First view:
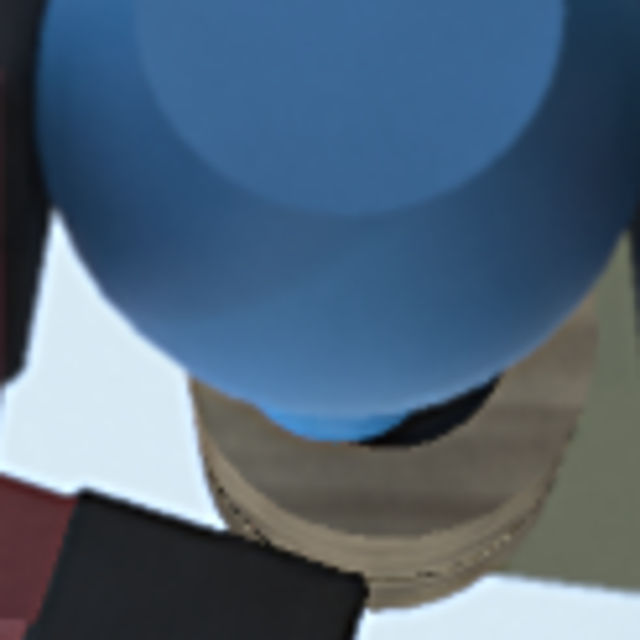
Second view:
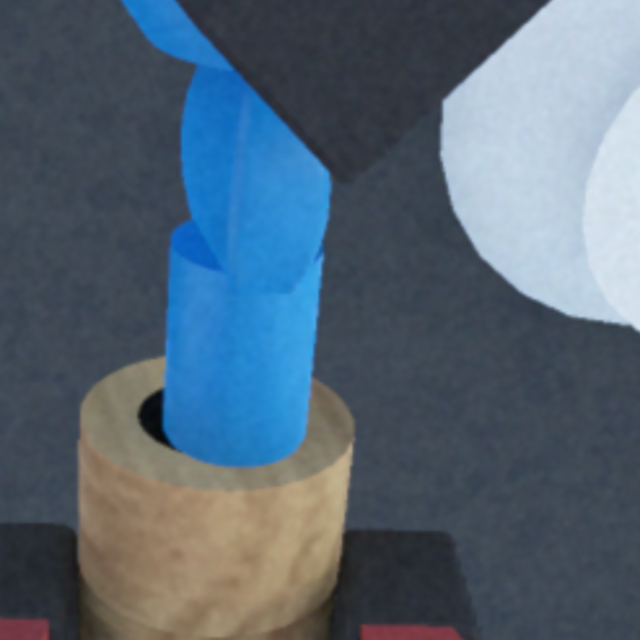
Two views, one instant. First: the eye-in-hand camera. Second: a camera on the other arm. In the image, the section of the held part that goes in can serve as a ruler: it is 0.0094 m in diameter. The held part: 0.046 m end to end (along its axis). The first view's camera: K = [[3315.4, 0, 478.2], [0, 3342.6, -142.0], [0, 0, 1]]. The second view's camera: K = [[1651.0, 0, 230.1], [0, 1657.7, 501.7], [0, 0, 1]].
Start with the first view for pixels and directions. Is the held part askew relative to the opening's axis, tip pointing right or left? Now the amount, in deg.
0°
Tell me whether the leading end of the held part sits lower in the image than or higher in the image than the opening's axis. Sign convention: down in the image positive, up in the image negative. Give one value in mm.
0.5
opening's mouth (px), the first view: (389, 326)
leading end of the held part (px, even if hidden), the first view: (338, 336)
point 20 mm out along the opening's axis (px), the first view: (401, 209)
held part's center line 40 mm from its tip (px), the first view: (347, 65)
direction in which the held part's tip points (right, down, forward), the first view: [-0.05, 0.35, 0.94]
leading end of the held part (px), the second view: (233, 431)
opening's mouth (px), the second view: (217, 417)
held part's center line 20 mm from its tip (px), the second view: (254, 138)
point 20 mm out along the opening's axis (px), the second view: (235, 127)
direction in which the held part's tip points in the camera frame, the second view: [-0.06, 0.84, 0.54]
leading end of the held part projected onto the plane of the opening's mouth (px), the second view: (233, 433)
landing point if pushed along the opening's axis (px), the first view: (338, 336)
